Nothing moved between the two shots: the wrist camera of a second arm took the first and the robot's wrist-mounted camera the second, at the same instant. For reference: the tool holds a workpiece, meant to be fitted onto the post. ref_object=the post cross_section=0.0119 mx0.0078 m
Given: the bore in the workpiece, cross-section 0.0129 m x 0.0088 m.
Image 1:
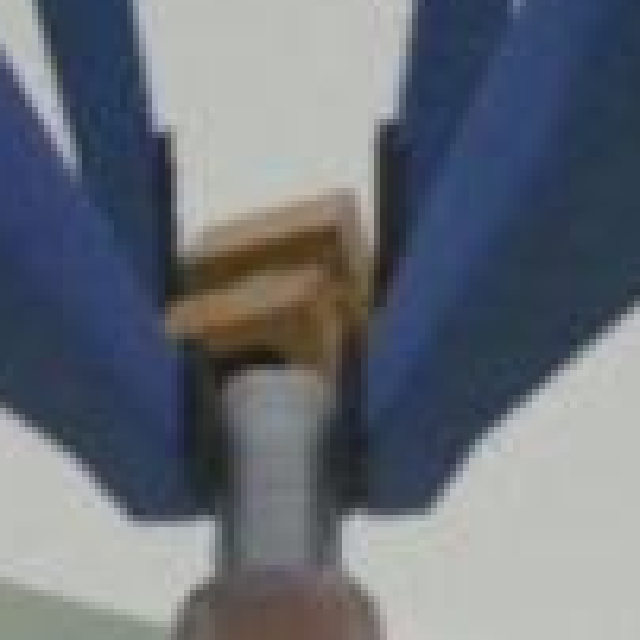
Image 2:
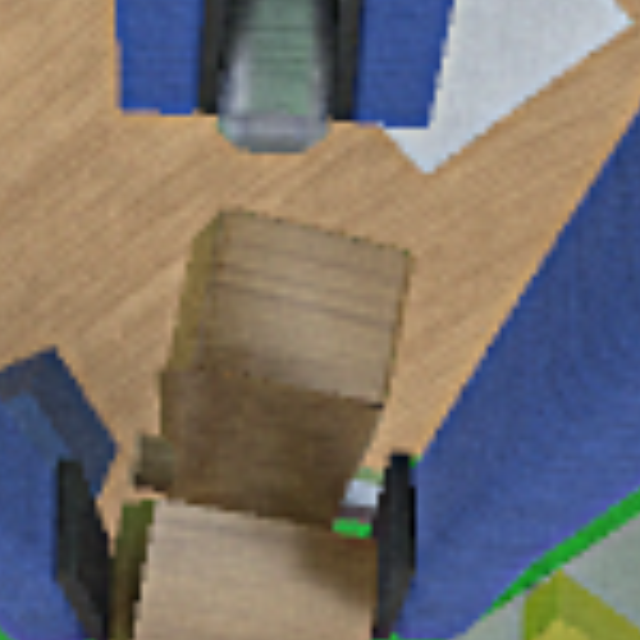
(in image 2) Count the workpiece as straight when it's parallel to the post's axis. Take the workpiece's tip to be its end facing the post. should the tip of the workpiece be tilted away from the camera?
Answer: yes
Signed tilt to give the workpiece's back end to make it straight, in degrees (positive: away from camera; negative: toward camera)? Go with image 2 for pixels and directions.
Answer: -8°
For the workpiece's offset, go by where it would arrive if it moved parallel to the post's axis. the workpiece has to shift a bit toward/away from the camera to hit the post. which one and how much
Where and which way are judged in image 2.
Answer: toward, 3.5 mm
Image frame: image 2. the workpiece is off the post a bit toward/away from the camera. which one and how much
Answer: away, 3.5 mm
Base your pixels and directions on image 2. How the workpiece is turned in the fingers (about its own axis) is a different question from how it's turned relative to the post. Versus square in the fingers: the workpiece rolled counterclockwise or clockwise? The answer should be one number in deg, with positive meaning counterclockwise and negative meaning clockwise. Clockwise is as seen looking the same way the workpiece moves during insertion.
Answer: -14
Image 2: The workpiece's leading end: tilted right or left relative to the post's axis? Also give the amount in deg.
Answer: Right, 6°
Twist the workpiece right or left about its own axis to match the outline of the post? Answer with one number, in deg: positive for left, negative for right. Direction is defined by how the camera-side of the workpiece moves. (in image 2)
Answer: +16
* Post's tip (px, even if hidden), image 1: (278, 392)
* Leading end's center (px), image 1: (245, 383)
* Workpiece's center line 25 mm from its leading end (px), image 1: (272, 325)
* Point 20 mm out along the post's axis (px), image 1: (278, 320)
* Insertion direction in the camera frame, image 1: [0.11, 0.61, -0.78]
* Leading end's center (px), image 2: (300, 243)
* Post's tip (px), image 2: (270, 145)
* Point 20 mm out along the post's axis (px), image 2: (255, 320)
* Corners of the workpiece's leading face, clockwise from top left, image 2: (190, 236), (224, 204), (418, 252), (367, 277)
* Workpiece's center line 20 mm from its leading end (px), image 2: (265, 425)
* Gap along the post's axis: 9.7 mm
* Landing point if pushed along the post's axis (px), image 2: (307, 161)
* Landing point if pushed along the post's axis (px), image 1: (243, 422)
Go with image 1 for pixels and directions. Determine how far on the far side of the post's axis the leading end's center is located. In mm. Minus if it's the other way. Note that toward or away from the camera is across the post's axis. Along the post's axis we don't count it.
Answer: +3.8
